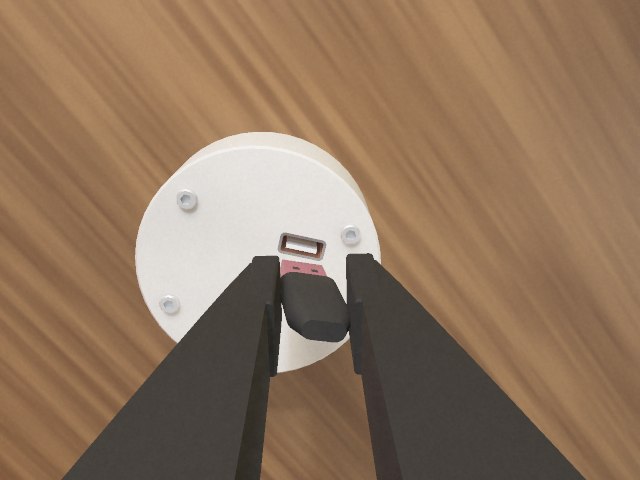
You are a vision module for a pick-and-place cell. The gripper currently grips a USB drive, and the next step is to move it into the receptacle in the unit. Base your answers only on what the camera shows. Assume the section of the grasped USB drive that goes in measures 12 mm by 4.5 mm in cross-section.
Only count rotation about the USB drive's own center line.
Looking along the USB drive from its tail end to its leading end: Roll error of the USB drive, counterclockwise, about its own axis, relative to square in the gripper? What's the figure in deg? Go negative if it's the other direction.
-14
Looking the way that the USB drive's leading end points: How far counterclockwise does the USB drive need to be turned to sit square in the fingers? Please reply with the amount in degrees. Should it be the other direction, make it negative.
14
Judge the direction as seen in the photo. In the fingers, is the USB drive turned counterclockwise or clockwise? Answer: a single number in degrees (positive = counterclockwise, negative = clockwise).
-14
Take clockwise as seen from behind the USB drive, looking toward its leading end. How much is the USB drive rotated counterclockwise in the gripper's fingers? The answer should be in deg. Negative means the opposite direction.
-14
